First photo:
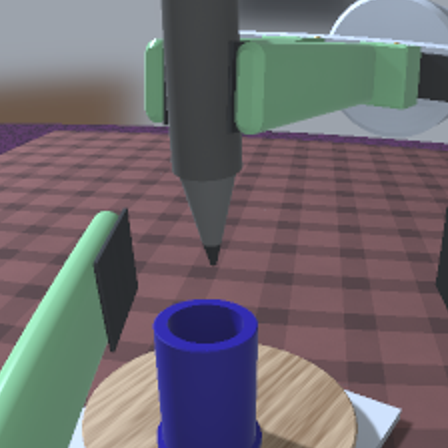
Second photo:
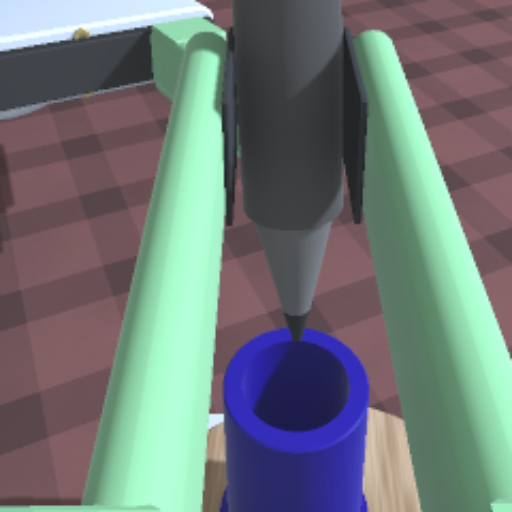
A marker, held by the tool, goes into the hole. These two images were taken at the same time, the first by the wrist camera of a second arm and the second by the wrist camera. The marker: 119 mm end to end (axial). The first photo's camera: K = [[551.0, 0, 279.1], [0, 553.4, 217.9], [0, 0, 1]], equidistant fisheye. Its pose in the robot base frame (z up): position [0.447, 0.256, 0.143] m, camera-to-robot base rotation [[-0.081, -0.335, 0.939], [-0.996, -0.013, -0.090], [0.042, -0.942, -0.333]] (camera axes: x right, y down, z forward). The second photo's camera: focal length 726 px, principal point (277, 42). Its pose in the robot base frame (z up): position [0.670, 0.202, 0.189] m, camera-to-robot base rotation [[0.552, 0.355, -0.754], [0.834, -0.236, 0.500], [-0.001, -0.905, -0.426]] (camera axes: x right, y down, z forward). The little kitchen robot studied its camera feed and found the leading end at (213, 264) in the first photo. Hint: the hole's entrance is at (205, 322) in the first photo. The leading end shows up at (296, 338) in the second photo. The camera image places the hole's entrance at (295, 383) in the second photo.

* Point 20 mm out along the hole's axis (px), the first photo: (204, 258)
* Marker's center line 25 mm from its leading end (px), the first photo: (208, 181)
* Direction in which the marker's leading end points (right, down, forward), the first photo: [0.00, 0.89, 0.46]
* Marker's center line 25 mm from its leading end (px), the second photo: (293, 222)
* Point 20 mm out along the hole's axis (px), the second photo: (296, 310)
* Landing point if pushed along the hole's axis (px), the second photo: (296, 400)
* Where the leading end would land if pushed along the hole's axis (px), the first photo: (214, 317)
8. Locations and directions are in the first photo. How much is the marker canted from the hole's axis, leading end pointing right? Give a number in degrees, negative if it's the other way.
3
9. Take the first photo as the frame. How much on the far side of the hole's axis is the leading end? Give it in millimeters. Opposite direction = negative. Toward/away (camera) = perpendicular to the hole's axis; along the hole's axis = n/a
3
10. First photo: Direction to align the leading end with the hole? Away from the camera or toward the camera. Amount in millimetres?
3 mm toward
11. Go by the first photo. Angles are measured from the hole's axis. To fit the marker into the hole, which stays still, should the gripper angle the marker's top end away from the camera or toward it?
Angle the top end 8 degrees away from the camera.
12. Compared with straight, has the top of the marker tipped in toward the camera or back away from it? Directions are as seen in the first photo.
It has tipped 8 degrees in toward the camera.
